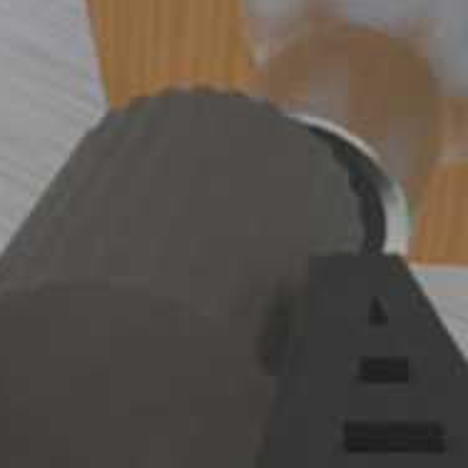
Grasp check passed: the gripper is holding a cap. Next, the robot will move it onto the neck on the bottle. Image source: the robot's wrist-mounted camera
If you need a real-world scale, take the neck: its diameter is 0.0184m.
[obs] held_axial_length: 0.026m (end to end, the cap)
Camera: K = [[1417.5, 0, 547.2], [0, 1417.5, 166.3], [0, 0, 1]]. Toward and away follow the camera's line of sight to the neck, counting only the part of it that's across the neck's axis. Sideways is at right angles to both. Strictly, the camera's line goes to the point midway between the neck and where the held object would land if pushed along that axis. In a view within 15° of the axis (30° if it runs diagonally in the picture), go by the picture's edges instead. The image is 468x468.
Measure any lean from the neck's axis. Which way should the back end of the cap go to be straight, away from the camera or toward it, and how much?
Away from the camera, 3 degrees.
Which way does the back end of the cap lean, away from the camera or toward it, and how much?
Toward the camera, 3 degrees.
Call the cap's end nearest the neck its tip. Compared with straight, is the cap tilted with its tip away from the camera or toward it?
It's tilted with its tip away from the camera.
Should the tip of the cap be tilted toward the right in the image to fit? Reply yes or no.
yes
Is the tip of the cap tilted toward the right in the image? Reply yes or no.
no
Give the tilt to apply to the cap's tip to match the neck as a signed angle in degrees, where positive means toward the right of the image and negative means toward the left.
+4°
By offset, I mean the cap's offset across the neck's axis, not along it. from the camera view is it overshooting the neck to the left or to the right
to the left
